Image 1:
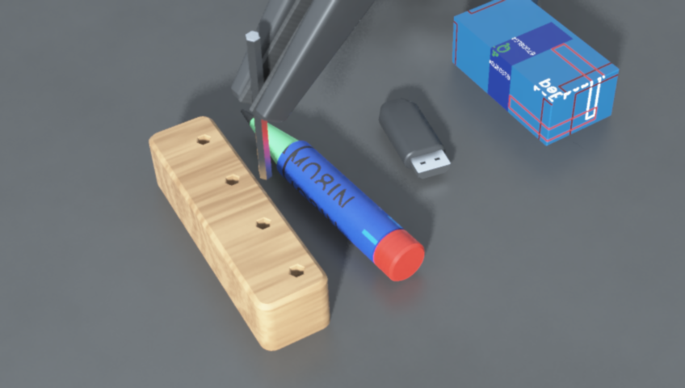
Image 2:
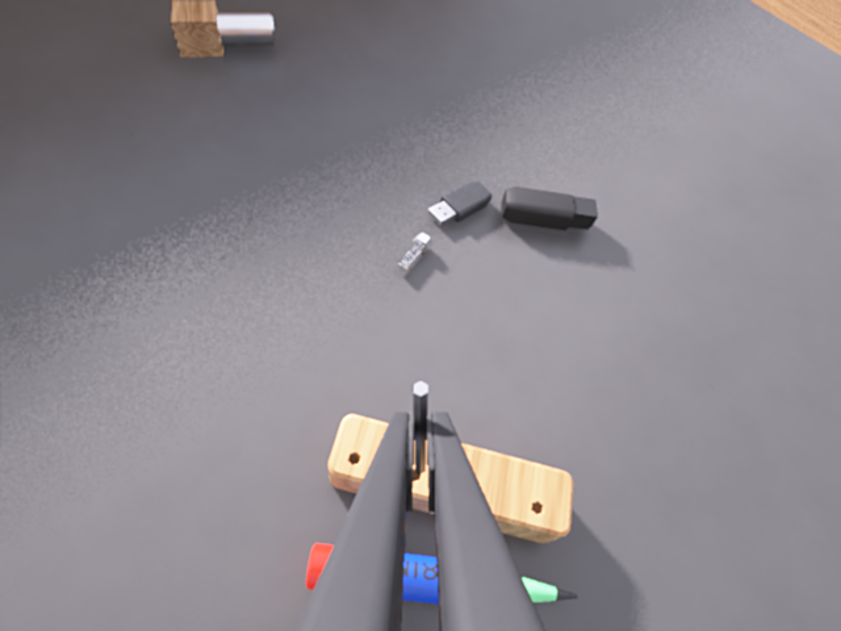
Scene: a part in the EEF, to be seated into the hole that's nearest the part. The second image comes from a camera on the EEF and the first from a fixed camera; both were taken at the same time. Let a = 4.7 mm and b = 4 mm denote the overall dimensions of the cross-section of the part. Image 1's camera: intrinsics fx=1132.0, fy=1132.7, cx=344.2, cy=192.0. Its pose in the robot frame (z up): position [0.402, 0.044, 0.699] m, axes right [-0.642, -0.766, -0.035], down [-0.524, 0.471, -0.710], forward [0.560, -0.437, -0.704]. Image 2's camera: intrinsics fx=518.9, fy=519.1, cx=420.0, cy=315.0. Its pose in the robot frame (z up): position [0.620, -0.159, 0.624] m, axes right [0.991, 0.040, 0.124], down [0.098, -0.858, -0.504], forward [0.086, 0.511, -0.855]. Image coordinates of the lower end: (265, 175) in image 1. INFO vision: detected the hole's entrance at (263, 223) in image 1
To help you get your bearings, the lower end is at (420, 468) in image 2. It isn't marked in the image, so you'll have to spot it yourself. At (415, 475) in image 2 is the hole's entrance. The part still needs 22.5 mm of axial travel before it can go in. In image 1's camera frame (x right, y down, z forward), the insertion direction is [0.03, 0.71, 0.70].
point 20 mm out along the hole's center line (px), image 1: (258, 183)
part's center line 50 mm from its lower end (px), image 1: (256, 75)
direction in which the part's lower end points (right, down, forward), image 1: [0.00, 0.61, 0.79]
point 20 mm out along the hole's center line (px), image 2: (421, 462)
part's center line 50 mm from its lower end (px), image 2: (420, 414)
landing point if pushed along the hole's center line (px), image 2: (413, 482)
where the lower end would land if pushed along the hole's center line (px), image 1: (270, 220)
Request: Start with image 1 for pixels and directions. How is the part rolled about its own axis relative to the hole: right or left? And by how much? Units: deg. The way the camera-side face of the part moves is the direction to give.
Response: right, 13 degrees
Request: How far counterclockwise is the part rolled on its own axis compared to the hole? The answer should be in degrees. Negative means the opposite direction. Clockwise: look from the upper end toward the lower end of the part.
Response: 13
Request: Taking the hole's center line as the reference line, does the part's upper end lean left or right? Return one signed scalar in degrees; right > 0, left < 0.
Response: 1
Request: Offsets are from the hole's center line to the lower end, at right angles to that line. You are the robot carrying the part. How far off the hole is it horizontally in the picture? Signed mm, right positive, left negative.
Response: +3 mm
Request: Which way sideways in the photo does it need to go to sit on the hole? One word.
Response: left
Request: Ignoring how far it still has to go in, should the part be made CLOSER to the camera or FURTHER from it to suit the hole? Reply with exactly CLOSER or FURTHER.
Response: CLOSER
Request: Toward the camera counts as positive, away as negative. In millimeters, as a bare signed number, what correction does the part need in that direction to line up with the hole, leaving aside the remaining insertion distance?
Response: 1
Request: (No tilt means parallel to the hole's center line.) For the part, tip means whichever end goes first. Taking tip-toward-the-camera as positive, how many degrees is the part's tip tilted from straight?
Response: -8 degrees
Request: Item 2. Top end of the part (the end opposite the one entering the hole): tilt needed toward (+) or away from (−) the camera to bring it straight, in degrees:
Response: -8°
